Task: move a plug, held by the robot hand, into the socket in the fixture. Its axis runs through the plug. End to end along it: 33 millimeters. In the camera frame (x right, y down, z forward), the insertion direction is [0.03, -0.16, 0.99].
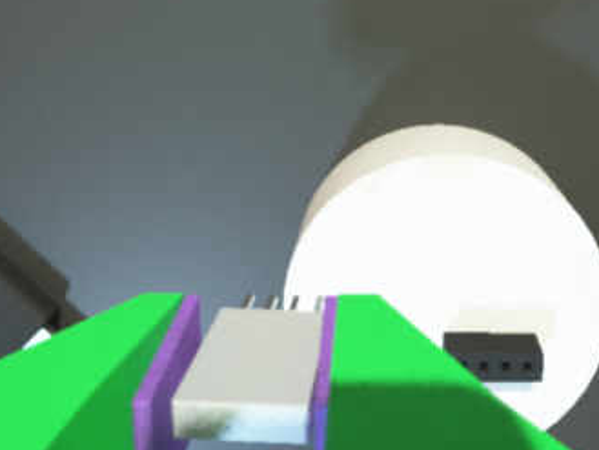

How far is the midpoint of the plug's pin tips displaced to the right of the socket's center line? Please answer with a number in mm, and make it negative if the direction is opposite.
-32

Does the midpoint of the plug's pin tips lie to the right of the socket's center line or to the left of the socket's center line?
Left
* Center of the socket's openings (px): (494, 367)
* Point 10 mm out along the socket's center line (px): (504, 401)
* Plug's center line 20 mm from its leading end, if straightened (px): (266, 364)
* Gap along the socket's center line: 8 mm
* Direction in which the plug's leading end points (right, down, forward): [0.06, -0.16, 0.98]
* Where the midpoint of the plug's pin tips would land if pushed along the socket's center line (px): (291, 276)

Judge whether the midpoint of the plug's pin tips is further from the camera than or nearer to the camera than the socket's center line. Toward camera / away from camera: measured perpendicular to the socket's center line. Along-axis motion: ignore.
Nearer
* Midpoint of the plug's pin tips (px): (285, 297)

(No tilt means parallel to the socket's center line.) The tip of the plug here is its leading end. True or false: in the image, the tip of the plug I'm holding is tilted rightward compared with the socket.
True

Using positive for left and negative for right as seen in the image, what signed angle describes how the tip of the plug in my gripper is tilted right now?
-2°
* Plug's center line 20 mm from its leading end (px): (260, 364)
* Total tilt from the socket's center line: 2 degrees
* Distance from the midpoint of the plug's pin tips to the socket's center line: 36 mm
